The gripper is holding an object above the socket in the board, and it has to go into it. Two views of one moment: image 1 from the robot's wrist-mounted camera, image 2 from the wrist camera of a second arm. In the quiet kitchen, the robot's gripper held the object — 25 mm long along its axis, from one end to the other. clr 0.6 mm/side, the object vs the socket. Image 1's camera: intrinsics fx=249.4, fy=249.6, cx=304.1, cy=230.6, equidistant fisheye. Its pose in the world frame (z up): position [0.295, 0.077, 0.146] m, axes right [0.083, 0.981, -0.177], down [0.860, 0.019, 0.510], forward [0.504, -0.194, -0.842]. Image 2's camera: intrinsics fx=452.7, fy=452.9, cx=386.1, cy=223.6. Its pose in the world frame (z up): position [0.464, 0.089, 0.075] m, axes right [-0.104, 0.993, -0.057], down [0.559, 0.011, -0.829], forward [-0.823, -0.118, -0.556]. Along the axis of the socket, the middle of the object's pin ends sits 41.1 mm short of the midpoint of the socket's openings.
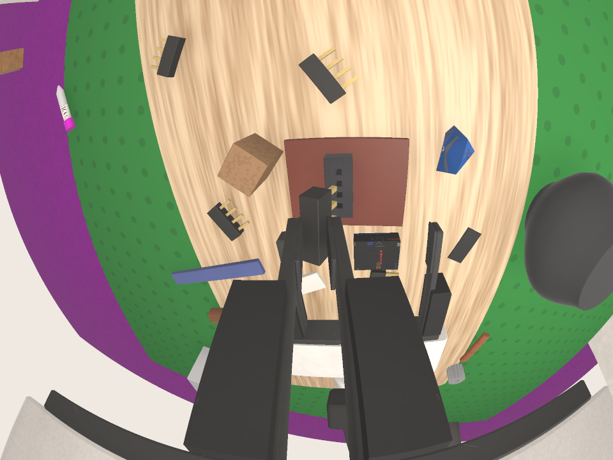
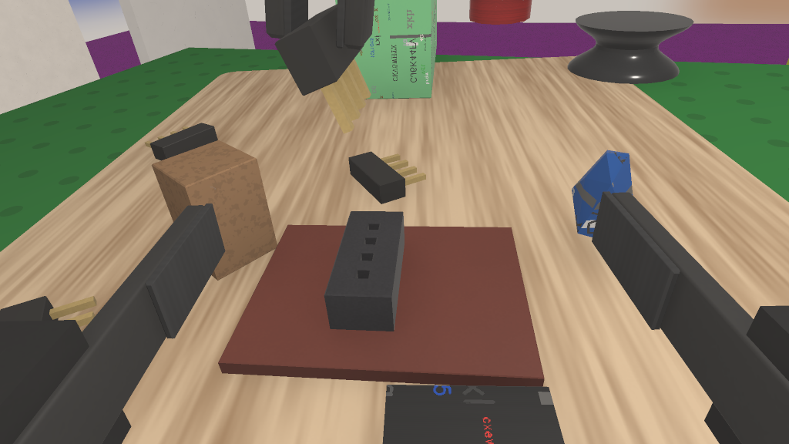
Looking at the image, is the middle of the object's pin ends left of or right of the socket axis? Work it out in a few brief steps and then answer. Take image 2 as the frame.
Leading end at (358, 112), socket at (368, 247)
Gap along the axis ≈ 41.1 mm
Pushed straight in, it lands at (370, 238)
Its miss has a component of 3.1 px right
Scale that way ≈ 3.22 px/mm
Offset = 3.1 / 3.22 = 1.0 mm
Answer: right
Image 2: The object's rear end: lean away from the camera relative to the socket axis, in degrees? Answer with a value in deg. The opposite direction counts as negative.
5
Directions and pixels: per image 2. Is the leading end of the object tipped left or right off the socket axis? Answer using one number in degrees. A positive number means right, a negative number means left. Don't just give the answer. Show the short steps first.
Leading end at (358, 112)
20 mm back along its center line: (322, 38)
If it were straight, that would be at (351, 31)
The difference has a component of 29.1 px left
At about 4.15 px/mm, that's 29.1 / 4.15 = 7.0 mm
Its rear end leans asin(7.0 / 20) = 20° that way, so its leading end points right
Answer: 20
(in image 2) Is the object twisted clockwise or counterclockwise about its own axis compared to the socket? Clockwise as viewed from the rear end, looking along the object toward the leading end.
clockwise
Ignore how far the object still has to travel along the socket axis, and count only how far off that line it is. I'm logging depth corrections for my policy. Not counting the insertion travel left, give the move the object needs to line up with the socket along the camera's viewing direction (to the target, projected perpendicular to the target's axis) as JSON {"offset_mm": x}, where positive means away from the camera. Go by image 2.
{"offset_mm": -4.7}
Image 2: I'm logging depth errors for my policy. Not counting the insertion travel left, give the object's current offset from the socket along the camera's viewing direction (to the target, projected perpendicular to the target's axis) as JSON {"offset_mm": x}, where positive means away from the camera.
{"offset_mm": 4.7}
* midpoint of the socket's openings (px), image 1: (338, 189)
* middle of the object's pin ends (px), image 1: (334, 210)
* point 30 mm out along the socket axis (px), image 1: (335, 209)
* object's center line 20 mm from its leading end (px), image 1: (314, 228)
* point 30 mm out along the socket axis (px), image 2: (359, 158)
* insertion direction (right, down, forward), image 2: [0.06, 0.83, 0.56]
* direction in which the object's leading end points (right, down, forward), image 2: [0.41, 0.78, 0.47]
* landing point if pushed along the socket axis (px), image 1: (338, 182)
